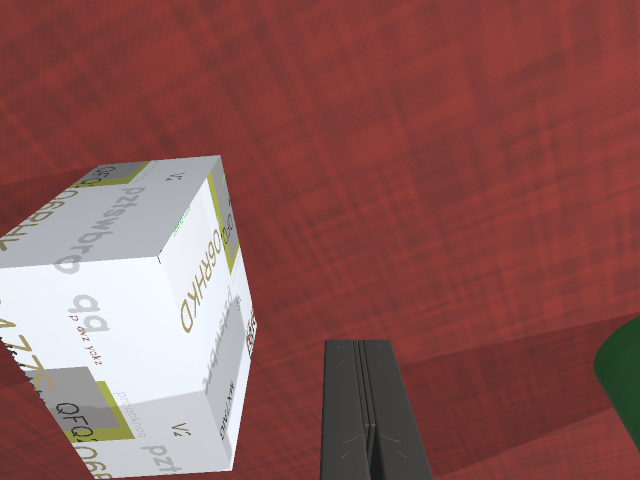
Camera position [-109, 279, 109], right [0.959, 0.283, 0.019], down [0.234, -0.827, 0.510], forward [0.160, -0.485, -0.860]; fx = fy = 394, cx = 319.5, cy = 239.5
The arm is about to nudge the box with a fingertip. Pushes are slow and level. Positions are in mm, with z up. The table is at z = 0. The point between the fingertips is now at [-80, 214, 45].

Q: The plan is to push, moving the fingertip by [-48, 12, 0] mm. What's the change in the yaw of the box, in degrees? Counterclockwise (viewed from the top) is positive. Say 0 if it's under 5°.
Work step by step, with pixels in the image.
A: The push goes from [355, 363] to [143, 276].
In the image, it goes mostly left.
The center of mass is at [161, 308]. Projected to the push's height, it's at [134, 362].
The push's line passes above the center of mass.
Pushing left, above the center of mass, turns it counterclockwise.
Answer: 25

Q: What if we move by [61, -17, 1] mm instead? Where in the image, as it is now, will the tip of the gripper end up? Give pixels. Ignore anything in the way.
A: [544, 448]

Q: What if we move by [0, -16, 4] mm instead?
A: [336, 422]

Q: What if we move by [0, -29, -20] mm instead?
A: [319, 376]
